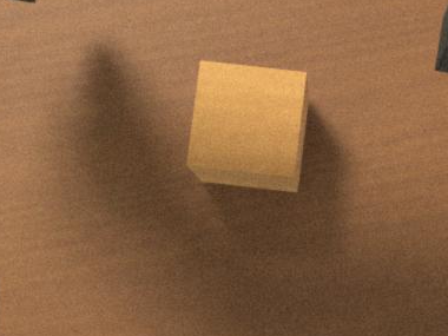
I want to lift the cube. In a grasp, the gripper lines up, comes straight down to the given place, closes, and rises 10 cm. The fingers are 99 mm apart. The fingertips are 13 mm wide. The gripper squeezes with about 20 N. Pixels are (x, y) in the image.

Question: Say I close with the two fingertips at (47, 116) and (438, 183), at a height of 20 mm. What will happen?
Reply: It's held firmly, and lifts cleanly.
